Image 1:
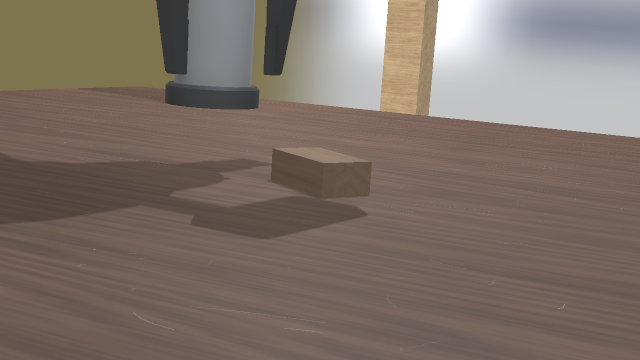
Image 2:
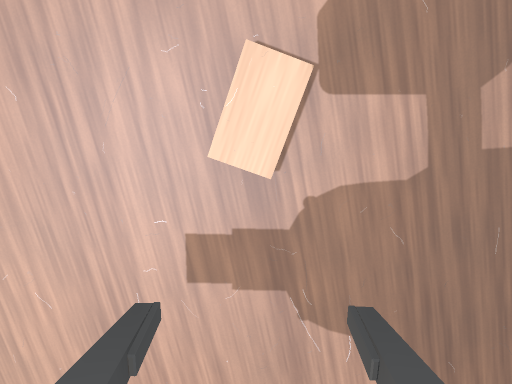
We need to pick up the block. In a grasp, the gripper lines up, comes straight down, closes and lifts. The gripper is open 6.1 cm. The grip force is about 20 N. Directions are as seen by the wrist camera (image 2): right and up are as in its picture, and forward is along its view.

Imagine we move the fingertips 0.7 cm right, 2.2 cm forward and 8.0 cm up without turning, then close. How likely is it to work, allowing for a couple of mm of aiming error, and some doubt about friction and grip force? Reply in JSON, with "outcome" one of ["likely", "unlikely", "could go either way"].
{"outcome": "likely"}

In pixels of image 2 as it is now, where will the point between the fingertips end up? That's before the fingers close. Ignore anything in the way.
[272, 87]
